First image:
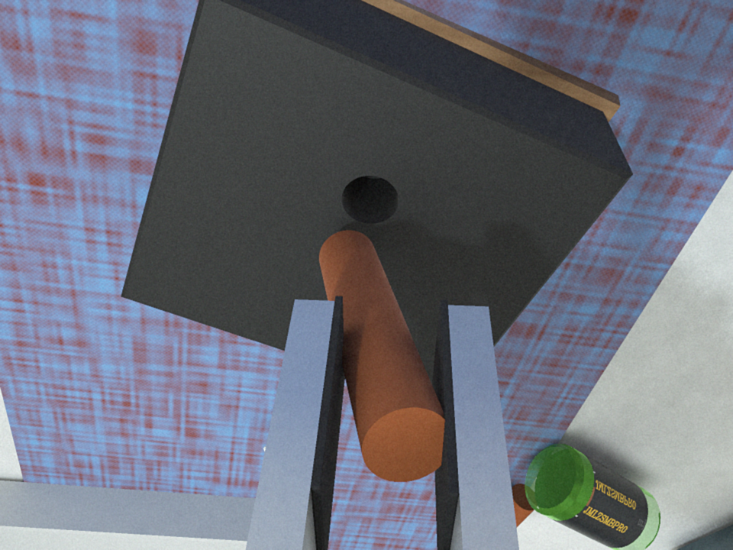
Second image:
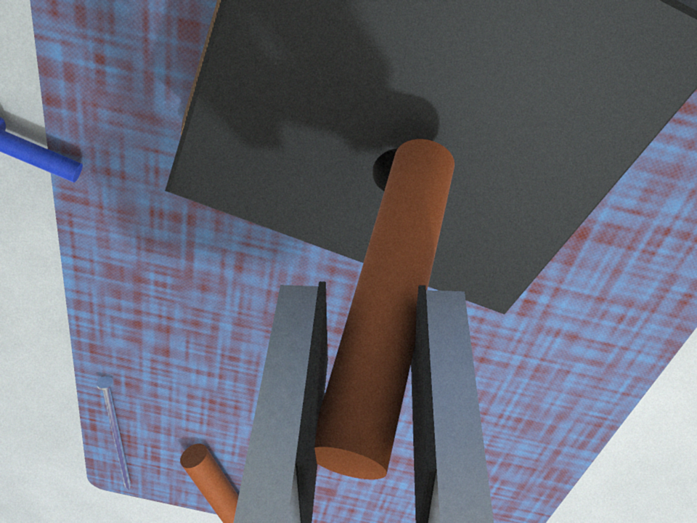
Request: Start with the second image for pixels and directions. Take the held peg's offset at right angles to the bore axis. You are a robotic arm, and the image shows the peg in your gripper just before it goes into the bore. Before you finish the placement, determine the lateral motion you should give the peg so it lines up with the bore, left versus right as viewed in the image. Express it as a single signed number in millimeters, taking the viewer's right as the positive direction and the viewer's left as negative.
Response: -5.3 mm
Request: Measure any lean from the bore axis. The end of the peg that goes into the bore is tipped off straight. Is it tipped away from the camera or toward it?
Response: toward
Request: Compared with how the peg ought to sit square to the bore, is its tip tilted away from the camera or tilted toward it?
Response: Toward it
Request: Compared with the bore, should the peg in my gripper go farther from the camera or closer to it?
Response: It should go farther from the camera.
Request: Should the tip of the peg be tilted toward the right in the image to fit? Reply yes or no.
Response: no
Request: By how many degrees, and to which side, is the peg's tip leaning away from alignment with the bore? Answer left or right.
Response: 12.9 degrees, right
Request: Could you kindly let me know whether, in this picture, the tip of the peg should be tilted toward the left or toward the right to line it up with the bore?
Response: The tip should be tilted toward the left.
